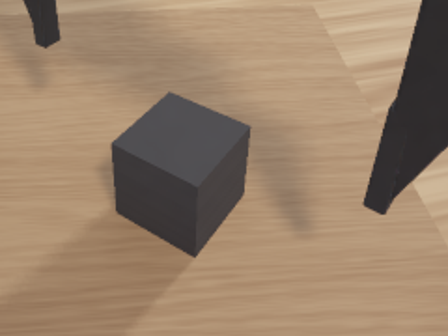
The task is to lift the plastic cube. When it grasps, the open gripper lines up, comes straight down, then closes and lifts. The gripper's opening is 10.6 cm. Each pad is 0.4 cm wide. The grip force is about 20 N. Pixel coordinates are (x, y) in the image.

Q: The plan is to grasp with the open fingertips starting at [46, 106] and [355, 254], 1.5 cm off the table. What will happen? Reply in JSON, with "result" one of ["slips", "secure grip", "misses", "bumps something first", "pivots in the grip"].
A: {"result": "secure grip"}
